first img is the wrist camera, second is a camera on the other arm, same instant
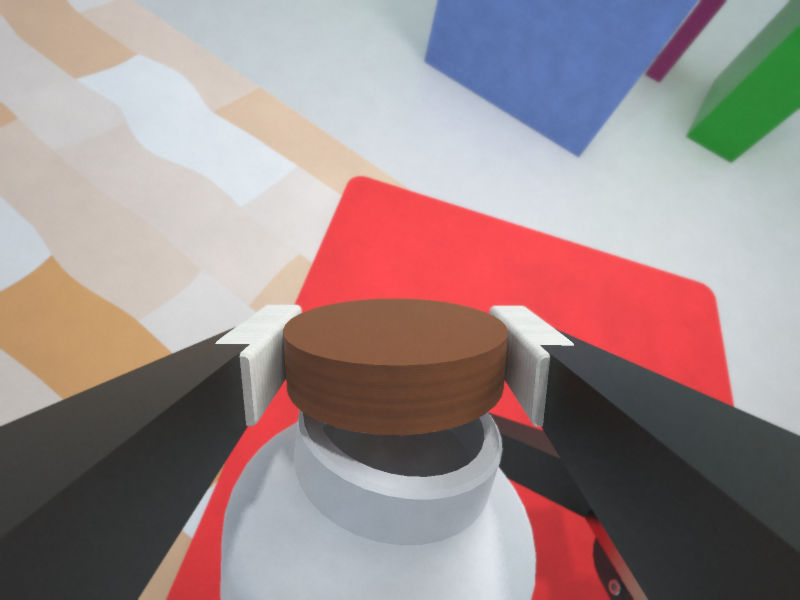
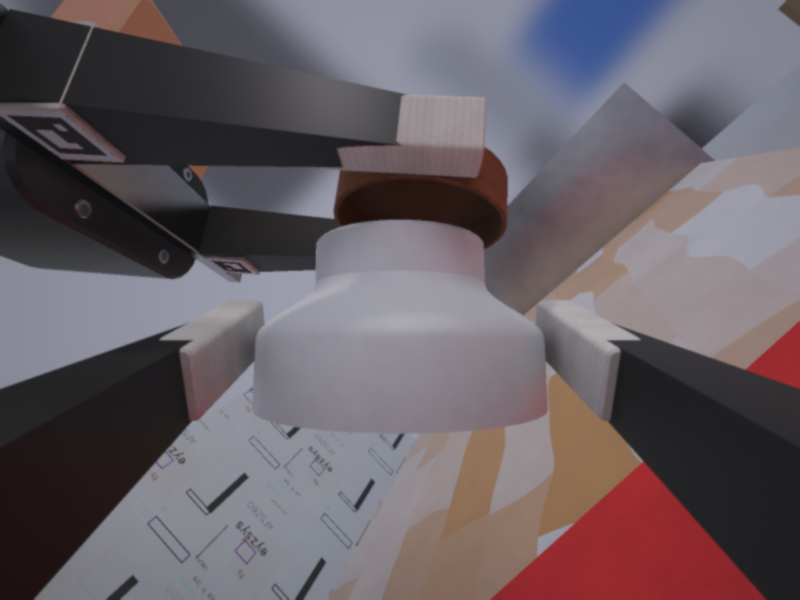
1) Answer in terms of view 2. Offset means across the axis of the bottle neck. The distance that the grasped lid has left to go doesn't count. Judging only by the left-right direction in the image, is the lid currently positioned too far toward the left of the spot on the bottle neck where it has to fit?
No
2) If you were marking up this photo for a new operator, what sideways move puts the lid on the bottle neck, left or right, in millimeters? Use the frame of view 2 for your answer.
Left, 5.7 mm
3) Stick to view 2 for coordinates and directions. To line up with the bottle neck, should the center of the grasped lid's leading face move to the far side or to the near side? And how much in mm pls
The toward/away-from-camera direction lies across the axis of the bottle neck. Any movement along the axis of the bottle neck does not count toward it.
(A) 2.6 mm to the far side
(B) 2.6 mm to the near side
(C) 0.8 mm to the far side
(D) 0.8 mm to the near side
B
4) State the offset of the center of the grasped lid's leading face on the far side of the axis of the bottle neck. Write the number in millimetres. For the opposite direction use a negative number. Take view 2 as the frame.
2.6
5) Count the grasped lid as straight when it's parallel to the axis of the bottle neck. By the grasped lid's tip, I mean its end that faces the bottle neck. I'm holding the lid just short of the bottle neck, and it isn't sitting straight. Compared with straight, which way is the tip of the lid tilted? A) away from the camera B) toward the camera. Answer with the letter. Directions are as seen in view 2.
B
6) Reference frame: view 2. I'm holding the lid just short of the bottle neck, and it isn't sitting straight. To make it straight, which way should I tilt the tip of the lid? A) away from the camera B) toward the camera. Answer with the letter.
A
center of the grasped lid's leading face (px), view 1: (395, 375)
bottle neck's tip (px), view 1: (402, 413)
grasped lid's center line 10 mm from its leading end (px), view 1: (395, 337)
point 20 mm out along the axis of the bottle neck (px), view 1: (416, 339)
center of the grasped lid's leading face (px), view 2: (418, 226)
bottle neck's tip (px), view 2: (399, 246)
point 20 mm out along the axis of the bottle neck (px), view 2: (399, 182)
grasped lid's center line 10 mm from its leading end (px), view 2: (421, 198)
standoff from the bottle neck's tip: 6.8 mm
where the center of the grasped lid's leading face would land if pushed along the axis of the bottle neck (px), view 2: (418, 248)
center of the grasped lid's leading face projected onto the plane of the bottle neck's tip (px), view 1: (391, 398)
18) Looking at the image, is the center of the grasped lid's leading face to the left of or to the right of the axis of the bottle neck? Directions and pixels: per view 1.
left
